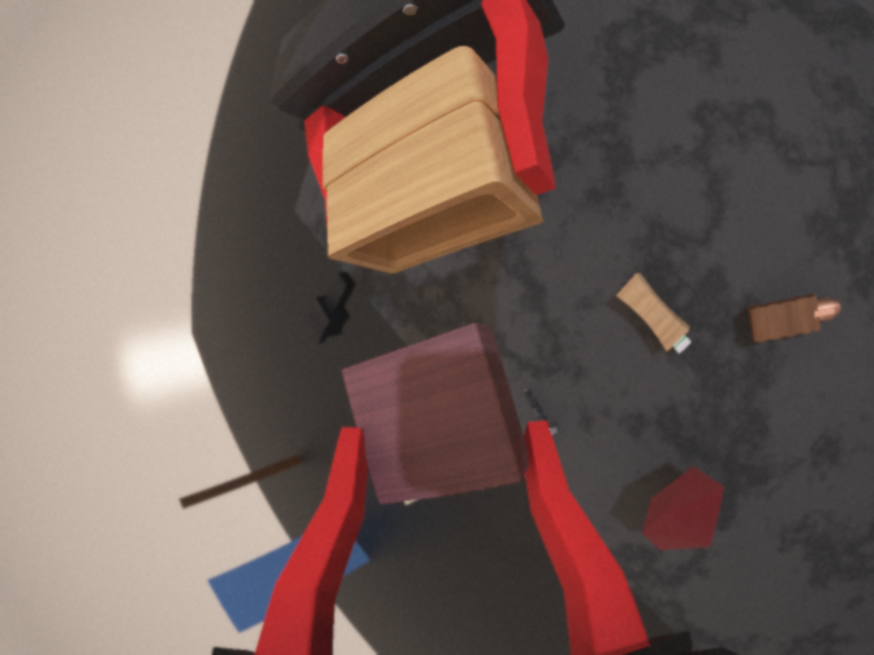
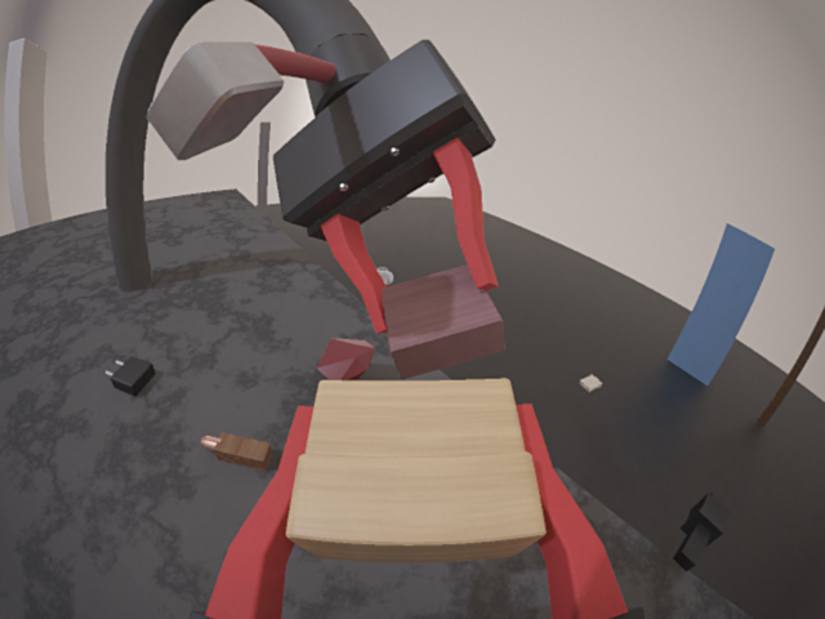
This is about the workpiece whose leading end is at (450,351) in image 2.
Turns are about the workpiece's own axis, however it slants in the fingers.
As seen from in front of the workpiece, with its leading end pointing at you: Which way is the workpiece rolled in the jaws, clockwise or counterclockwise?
Clockwise

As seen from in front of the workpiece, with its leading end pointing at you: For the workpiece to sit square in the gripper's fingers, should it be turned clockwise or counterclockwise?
Counterclockwise

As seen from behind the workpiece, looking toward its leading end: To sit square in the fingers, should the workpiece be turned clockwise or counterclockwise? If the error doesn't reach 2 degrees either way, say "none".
Clockwise
